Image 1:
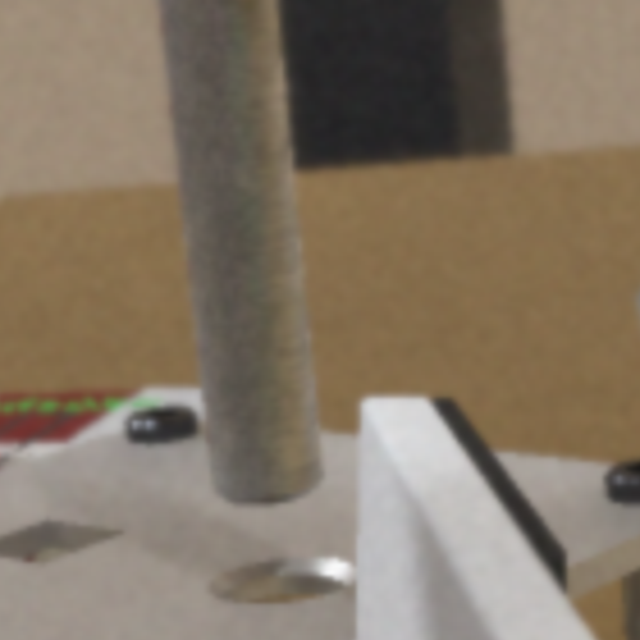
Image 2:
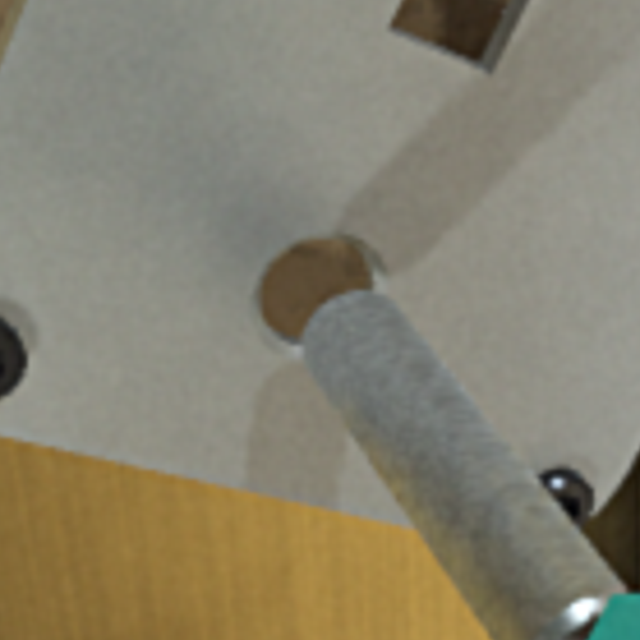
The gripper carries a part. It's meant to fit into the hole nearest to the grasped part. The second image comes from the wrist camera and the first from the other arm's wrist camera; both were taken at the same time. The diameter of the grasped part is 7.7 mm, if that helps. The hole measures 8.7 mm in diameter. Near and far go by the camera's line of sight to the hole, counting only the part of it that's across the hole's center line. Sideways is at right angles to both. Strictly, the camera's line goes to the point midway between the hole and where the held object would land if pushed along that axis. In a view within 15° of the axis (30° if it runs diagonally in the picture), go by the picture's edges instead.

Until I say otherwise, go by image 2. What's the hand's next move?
It's lined up and straight, so push it straight in.
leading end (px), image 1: (268, 493)
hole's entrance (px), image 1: (282, 580)
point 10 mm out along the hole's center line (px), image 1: (267, 440)
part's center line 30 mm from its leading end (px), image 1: (222, 54)
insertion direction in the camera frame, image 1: [0.13, 0.95, 0.27]
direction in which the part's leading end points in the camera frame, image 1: [0.13, 0.95, 0.27]
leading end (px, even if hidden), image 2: (350, 335)
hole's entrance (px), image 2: (321, 299)
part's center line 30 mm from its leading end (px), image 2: (527, 574)
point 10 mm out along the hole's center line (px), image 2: (369, 363)
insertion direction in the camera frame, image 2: [-0.45, -0.51, 0.74]
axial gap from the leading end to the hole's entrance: 6 mm
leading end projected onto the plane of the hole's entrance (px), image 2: (321, 295)
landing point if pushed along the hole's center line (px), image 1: (278, 580)
